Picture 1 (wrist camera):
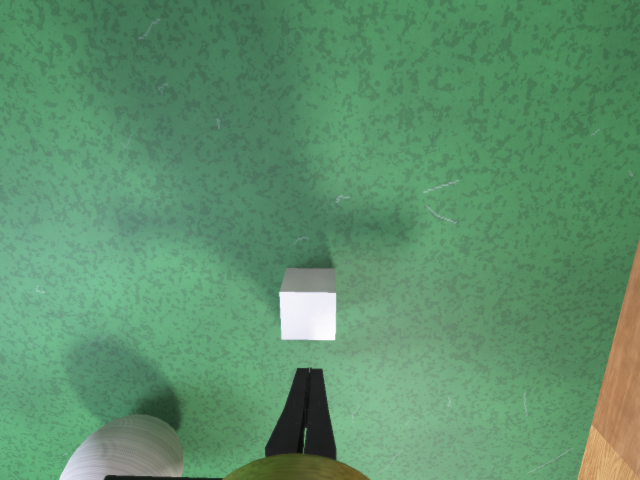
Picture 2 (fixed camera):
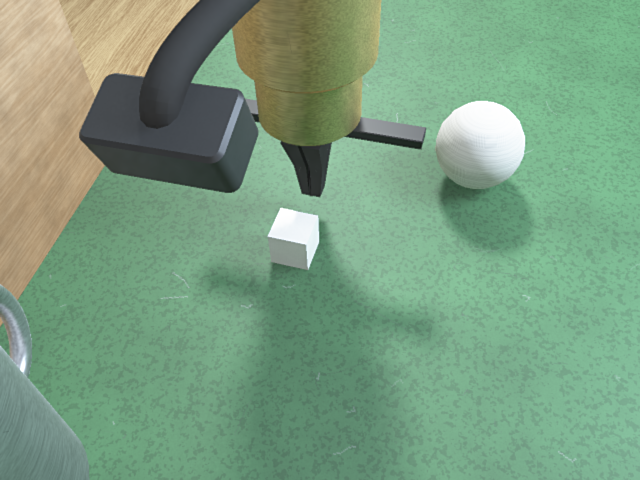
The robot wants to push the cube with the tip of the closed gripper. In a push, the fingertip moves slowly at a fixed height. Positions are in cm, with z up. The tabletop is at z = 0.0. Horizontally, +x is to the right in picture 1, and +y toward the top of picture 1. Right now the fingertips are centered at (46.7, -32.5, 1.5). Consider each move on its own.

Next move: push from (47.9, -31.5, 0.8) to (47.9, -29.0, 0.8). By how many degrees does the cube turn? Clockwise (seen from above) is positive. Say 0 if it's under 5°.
-22

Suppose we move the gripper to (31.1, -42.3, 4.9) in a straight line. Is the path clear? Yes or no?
No

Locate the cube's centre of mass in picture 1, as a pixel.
(309, 302)

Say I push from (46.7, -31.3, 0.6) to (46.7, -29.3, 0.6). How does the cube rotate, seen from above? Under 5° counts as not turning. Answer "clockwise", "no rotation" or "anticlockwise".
no rotation

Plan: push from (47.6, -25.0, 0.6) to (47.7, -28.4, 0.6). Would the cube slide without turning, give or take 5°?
No.

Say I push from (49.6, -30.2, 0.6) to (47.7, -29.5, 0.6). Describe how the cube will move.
It slides, and turns clockwise by about 5° (seen from above).

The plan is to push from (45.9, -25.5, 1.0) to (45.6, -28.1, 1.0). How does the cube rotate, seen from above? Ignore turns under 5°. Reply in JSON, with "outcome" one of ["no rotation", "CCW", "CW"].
{"outcome": "CCW"}

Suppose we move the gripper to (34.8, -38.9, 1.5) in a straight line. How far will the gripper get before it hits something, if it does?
About 7.6 cm
